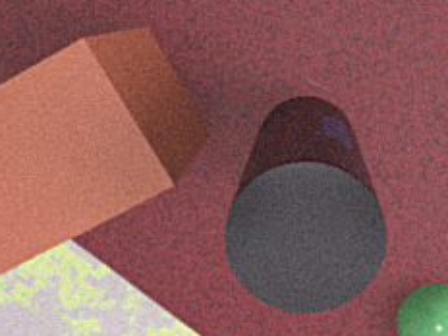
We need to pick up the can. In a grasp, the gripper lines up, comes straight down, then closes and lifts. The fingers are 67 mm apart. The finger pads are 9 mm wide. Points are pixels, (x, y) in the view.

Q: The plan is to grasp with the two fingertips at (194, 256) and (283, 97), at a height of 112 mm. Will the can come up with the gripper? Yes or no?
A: No
